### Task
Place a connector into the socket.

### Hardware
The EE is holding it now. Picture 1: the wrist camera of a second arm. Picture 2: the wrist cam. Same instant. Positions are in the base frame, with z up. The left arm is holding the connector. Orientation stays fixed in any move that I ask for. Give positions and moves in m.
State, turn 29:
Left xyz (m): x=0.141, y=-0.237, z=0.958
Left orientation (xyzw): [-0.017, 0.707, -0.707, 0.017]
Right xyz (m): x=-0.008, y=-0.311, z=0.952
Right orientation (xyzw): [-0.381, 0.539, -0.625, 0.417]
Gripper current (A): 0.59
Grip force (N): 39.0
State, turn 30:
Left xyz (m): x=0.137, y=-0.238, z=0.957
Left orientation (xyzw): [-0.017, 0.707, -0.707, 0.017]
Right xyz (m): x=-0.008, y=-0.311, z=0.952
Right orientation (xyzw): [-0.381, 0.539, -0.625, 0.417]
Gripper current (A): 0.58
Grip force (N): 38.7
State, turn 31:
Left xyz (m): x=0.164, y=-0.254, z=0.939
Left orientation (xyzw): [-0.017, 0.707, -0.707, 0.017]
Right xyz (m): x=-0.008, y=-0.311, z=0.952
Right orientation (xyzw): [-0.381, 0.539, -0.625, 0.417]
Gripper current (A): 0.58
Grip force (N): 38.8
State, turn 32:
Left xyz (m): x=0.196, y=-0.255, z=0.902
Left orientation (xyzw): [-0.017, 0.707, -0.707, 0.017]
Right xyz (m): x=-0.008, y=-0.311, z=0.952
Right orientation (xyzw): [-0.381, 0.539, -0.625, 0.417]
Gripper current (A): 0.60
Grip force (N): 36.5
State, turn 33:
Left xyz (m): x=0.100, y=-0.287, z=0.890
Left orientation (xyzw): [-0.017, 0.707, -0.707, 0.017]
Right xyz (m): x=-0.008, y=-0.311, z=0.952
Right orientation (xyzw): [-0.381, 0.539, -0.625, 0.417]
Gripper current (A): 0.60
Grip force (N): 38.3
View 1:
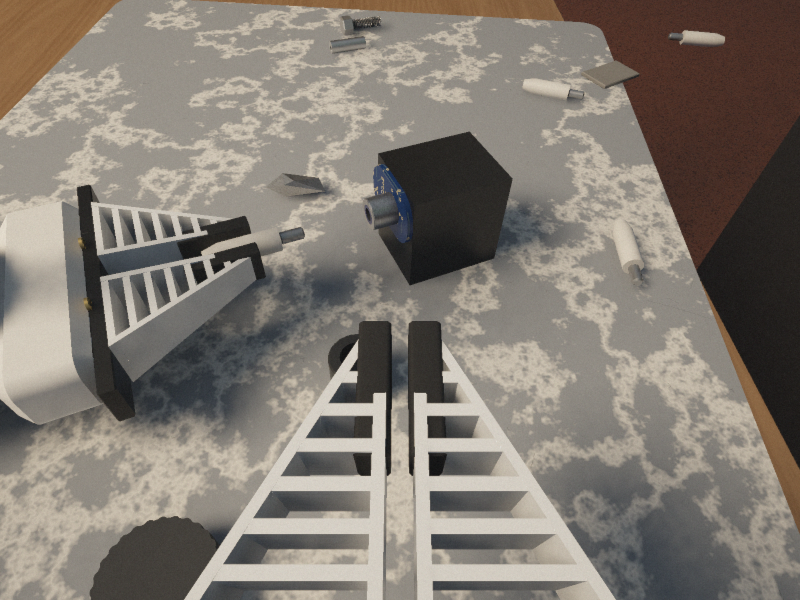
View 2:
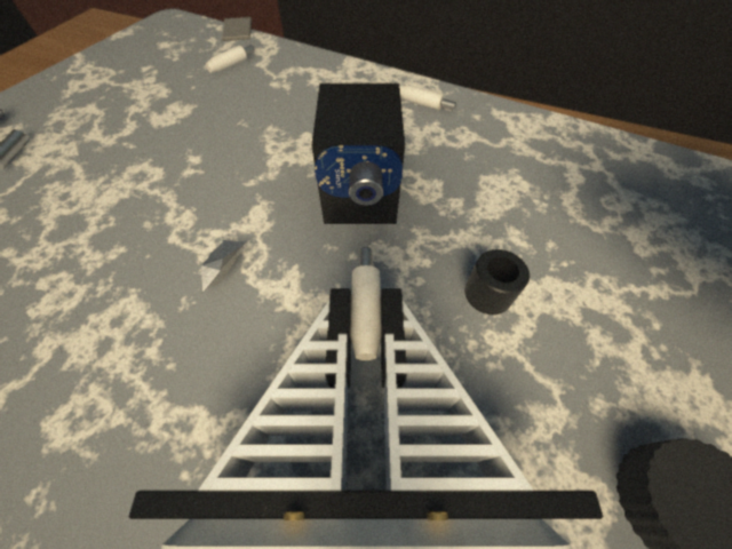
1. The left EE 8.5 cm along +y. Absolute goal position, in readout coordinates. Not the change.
x=0.100, y=-0.202, z=0.890
